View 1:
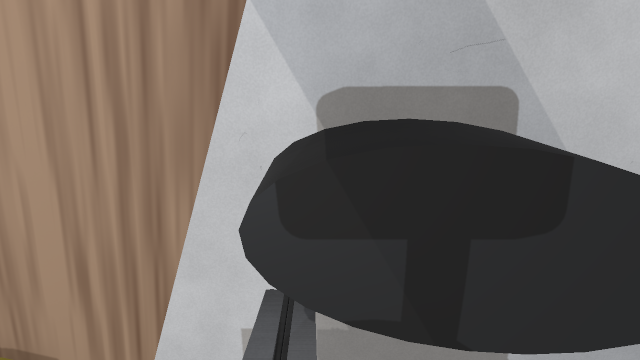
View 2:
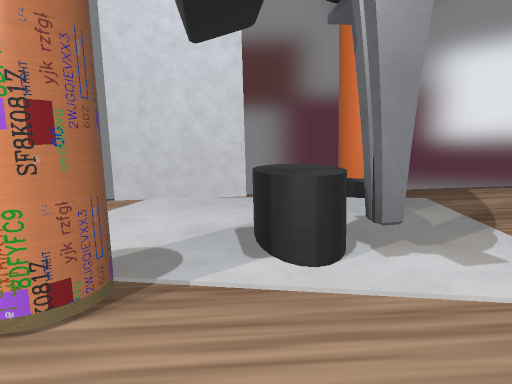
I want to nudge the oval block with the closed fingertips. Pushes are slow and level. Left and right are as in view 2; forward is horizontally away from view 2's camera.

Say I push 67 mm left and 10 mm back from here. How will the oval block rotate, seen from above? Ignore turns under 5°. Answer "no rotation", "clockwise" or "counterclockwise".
clockwise
